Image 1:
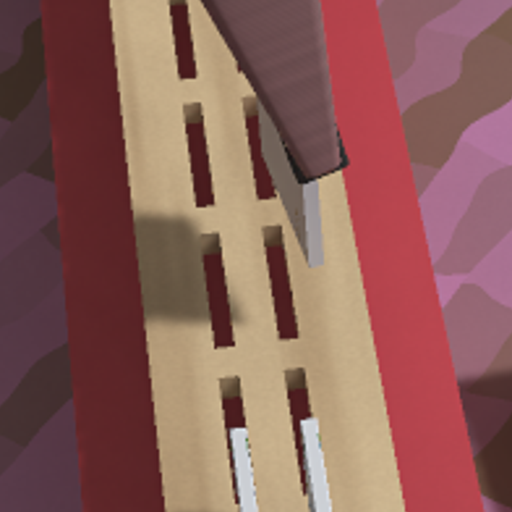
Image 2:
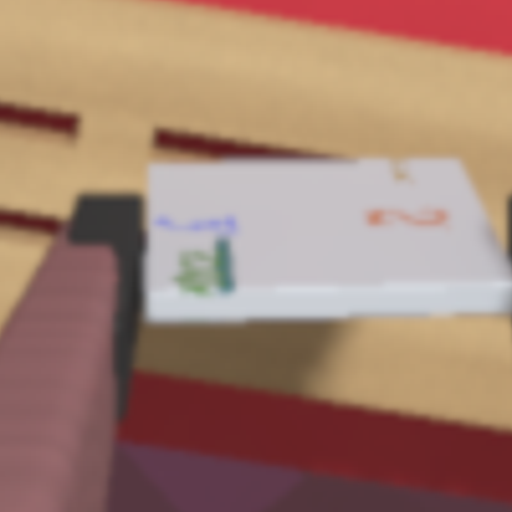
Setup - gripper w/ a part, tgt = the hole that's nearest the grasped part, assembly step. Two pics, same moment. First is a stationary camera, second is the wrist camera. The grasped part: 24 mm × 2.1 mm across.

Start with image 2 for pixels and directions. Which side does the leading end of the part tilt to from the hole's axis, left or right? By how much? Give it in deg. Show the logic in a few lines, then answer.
Leading end at (304,173)
30 mm back along its center line: (332,293)
If it were straight, that would be at (300,292)
The difference has a component of 32.4 px right
At about 15.44 px/mm, that's 32.4 / 15.44 = 2.1 mm
Its tail end leans asin(2.1 / 30) = 4° that way, so its leading end points left
Answer: 4° left
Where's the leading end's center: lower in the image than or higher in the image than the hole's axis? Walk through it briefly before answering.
Leading end at (304,173), hole at (298,166)
Gap along the axis ≈ 12.5 mm
Pushed straight in, it lands at (305,134)
Its miss has a component of 31.5 px up in the image
Scale that way ≈ 11.8 px/mm
Offset = 31.5 / 11.8 = 2.7 mm
Answer: higher
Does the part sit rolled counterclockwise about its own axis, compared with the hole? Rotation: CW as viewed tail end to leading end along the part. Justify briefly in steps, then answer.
Across its leading end, its midline runs from (148,176) to (457,170)
Matched to the hole, that would run from (150,151) to (455,195)
So it's rolled about 9° counterclockwise
Answer: yes
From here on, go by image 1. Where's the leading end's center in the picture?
(292,209)
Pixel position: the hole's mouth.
(280,281)
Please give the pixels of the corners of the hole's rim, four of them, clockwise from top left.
(261,226), (281,224), (299,338), (279,340)
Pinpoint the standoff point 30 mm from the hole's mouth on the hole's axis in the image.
(262,108)
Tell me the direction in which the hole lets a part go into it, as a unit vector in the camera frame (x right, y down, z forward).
[0.05, 0.73, 0.69]
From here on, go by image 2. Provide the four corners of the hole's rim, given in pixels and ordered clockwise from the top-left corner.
(153,126), (447,173), (441,206), (148,159)
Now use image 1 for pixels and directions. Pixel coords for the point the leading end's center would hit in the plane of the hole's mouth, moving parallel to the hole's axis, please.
(299,279)
